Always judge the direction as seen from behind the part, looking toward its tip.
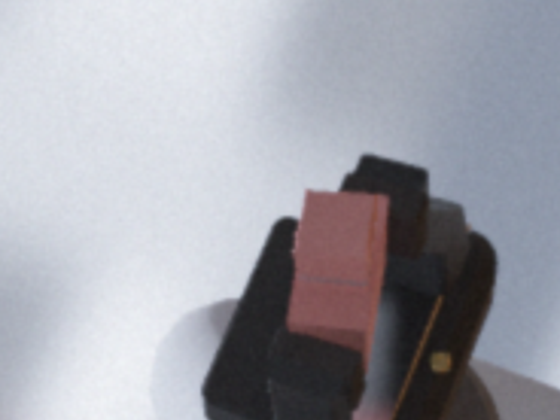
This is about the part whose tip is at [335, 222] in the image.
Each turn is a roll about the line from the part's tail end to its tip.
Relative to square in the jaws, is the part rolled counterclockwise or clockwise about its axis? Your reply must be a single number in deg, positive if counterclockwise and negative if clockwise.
-13
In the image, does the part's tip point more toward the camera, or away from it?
toward
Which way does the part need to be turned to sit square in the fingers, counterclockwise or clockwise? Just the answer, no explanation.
counterclockwise
